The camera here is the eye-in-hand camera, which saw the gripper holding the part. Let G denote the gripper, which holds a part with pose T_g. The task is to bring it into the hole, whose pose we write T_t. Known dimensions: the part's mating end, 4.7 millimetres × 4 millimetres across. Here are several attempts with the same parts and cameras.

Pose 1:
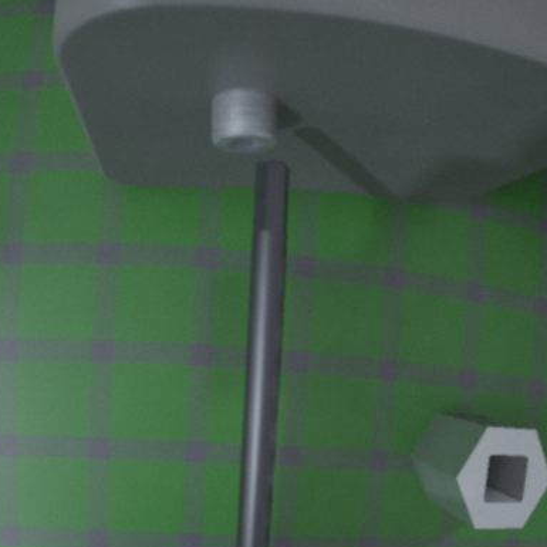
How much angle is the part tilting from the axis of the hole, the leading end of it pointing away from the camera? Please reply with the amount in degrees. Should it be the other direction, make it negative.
1
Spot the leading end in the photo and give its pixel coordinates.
(272, 164)
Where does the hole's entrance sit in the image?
(245, 144)

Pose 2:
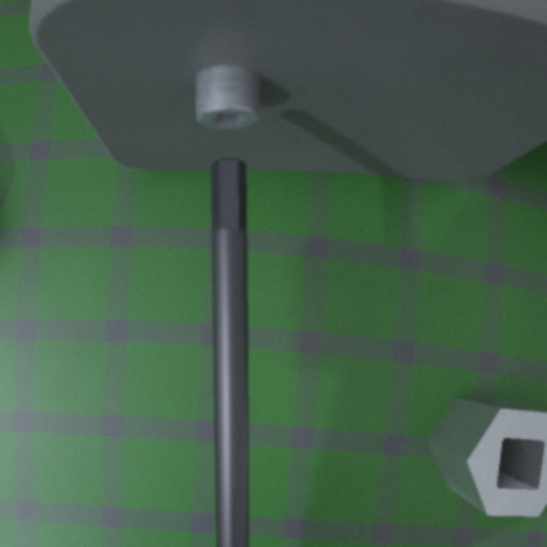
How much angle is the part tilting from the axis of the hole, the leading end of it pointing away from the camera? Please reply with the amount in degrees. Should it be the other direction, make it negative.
0
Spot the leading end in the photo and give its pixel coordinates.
(228, 161)
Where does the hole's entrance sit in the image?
(228, 119)

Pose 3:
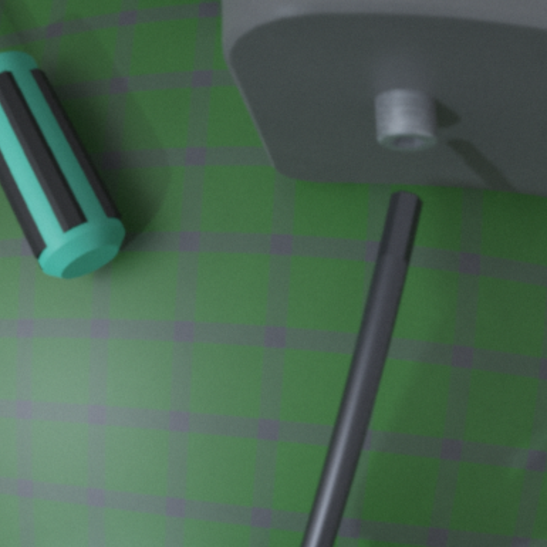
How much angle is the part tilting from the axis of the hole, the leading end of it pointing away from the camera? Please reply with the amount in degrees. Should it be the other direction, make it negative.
6
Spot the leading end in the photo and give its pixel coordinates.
(407, 196)
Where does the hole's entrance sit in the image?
(407, 142)

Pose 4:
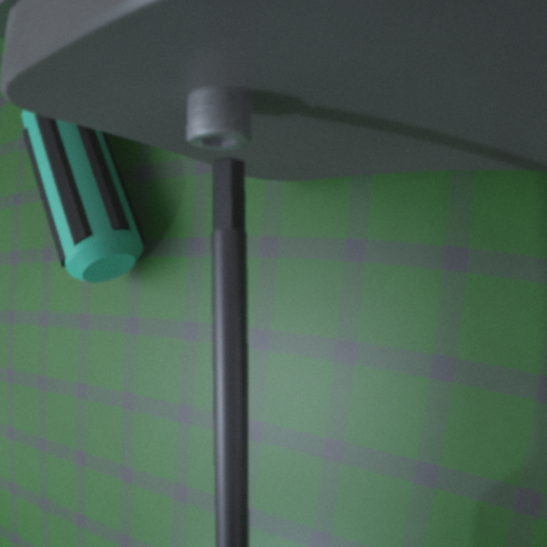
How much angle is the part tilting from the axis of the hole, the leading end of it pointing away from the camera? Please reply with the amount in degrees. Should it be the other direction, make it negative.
2
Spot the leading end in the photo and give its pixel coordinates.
(228, 161)
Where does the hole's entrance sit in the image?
(219, 141)

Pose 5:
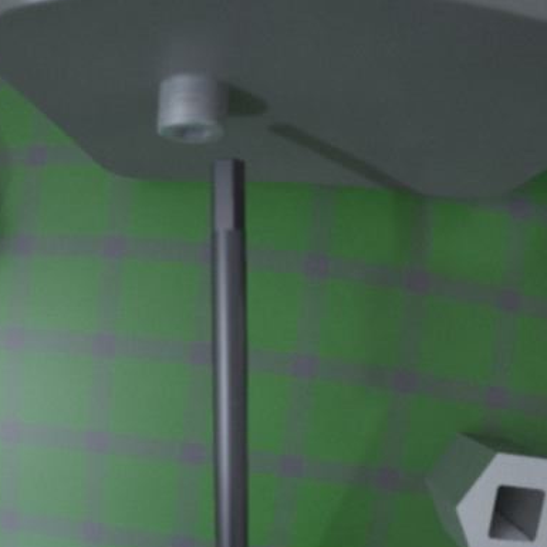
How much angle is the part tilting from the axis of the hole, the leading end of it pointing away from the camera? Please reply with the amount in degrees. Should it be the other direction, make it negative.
0
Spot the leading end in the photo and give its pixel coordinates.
(227, 161)
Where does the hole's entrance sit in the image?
(191, 133)

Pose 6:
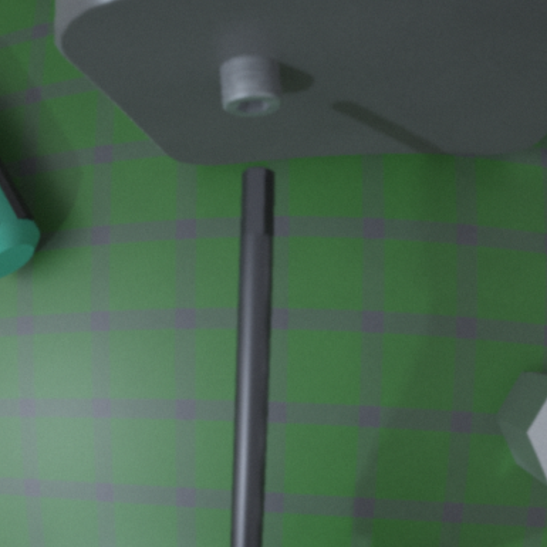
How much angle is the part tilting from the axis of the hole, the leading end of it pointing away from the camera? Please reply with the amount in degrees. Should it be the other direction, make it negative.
2
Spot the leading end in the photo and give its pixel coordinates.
(258, 170)
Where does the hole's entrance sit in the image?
(252, 106)

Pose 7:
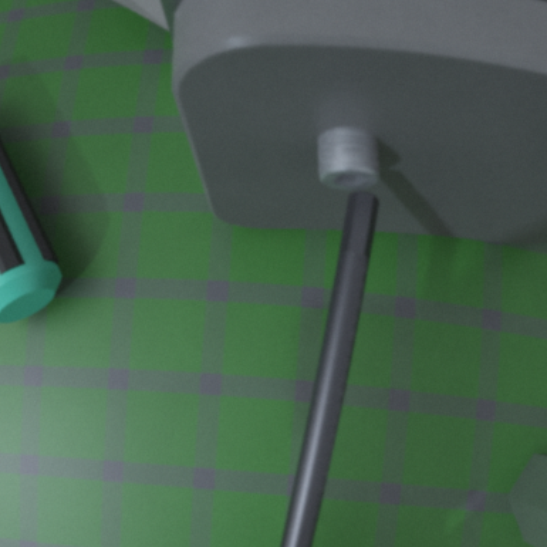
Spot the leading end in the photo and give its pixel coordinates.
(364, 195)
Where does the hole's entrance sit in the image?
(349, 180)

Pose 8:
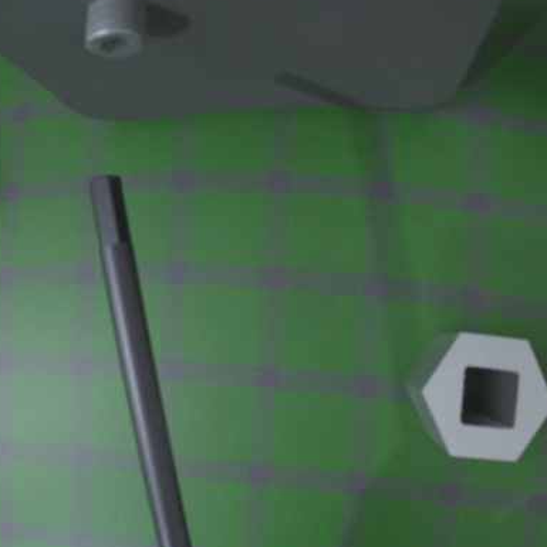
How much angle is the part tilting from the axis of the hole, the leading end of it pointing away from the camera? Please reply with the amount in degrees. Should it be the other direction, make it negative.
3
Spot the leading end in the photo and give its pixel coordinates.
(104, 179)
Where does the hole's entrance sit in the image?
(115, 45)
